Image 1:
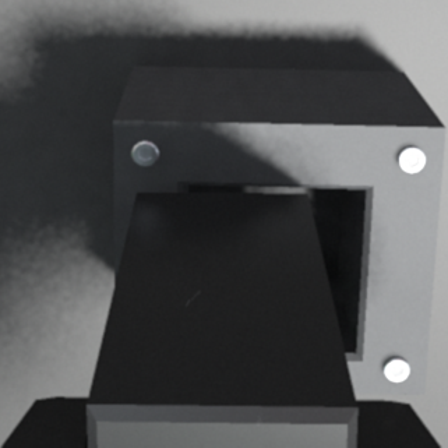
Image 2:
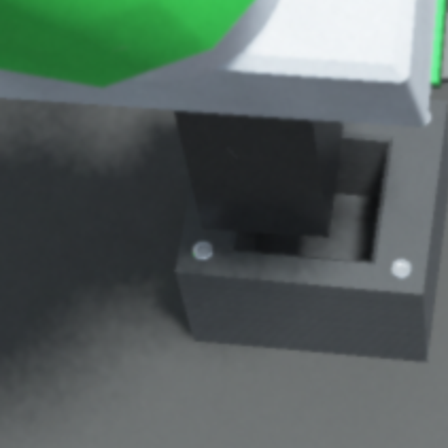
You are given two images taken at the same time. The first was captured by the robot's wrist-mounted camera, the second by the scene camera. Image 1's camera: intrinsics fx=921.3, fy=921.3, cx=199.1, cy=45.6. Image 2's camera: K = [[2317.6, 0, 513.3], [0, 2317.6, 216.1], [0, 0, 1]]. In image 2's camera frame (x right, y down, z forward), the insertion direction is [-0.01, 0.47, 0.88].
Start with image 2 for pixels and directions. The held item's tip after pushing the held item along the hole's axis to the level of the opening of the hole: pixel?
(274, 183)
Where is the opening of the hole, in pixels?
(311, 192)
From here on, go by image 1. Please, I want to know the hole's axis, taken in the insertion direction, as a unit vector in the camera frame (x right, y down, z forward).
[0.02, -0.23, 0.97]
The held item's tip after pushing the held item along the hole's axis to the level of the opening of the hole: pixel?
(221, 263)
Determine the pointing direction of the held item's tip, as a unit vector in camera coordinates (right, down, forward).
[0.02, -0.23, 0.97]
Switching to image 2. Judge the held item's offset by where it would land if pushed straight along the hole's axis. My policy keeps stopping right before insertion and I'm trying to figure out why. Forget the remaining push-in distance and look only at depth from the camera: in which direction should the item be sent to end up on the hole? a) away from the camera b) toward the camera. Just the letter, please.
b
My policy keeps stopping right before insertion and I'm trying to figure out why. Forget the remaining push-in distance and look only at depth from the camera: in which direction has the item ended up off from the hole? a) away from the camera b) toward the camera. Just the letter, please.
a
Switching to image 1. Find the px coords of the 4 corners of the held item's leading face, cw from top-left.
(144, 196), (299, 197), (296, 337), (147, 335)
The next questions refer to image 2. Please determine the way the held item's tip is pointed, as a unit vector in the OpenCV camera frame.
[-0.01, 0.47, 0.88]
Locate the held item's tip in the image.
(274, 180)
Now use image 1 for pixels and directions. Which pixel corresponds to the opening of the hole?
(272, 273)
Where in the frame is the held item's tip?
(221, 267)
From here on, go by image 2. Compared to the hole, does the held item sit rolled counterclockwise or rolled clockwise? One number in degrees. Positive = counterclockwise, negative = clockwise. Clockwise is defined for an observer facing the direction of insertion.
+1
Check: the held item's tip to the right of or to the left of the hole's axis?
left
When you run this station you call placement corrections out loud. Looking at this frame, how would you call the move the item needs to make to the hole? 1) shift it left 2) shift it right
2
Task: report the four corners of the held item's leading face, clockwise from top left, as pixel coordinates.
(224, 126), (338, 134), (324, 235), (208, 226)
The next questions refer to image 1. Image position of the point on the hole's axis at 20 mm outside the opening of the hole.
(278, 334)
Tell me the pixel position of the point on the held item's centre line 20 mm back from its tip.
(221, 329)
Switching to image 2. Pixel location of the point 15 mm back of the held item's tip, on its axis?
(268, 147)
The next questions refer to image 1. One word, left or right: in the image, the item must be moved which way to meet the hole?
right
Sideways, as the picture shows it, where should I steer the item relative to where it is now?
Further right
